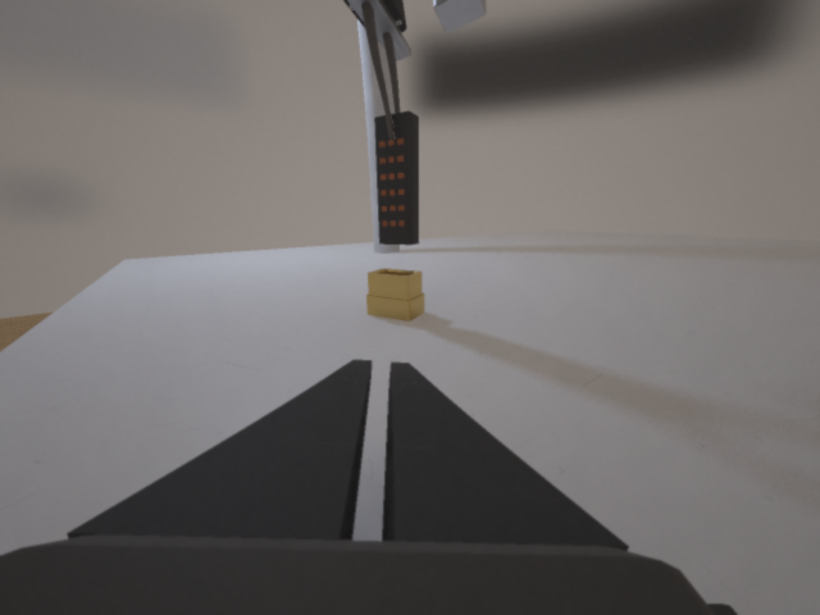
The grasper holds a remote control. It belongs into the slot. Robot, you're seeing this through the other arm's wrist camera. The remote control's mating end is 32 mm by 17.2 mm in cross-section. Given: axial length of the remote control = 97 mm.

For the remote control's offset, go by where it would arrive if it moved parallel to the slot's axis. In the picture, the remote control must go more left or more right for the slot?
More left
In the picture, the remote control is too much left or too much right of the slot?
Too much right
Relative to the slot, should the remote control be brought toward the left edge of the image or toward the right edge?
It should be brought toward the left edge.
